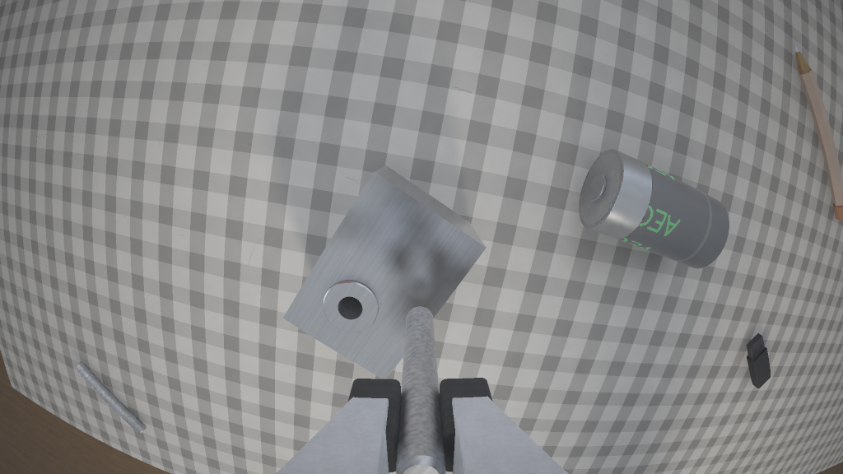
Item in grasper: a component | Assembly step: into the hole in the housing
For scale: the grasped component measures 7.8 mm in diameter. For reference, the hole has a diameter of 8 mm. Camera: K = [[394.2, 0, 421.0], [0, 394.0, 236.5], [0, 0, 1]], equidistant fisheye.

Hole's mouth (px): (350, 308)
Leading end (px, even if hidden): (419, 317)
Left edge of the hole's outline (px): (338, 305)
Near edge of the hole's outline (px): (352, 297)
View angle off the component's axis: 25°
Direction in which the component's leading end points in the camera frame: [-0.01, -0.23, 0.97]
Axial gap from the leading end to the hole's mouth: 10.4 mm
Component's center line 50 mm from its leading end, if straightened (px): (420, 432)
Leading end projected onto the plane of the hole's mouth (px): (419, 303)

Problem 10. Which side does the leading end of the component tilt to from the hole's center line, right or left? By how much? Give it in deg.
0°

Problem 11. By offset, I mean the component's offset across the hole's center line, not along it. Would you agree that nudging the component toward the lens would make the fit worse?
Yes

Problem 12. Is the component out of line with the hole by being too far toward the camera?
Yes

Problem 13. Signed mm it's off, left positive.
-21.2 mm

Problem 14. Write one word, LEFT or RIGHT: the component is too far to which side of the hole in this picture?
RIGHT
